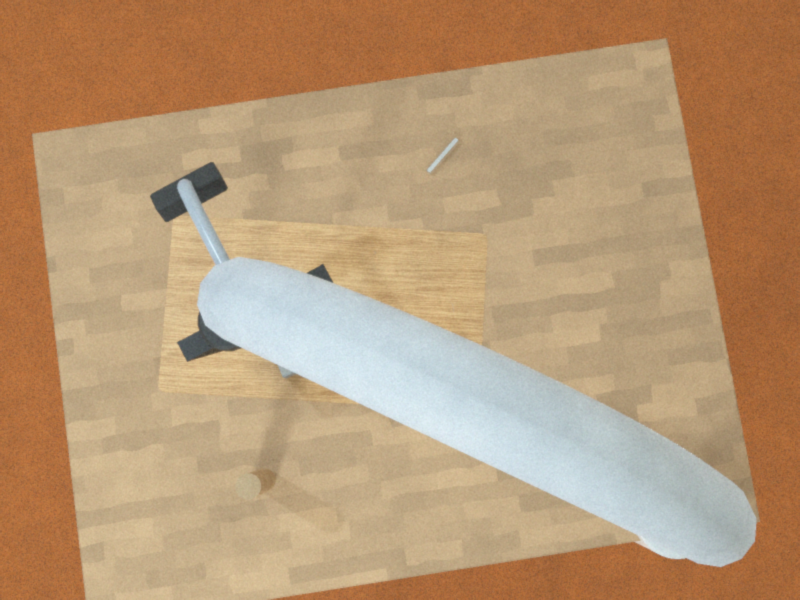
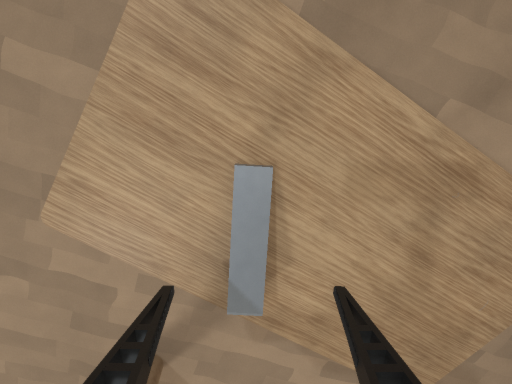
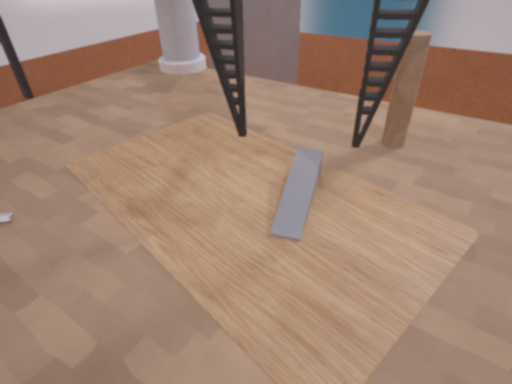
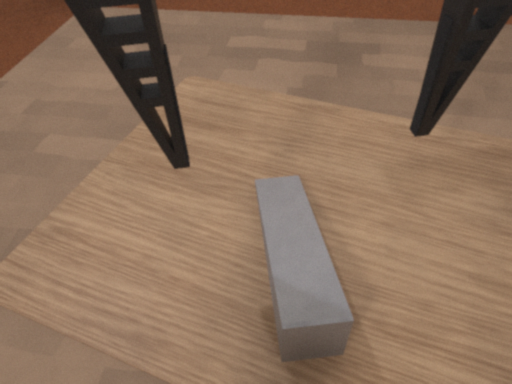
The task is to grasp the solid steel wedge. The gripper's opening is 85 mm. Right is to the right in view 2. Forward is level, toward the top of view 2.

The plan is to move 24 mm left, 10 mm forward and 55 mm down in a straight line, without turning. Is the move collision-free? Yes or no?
Yes
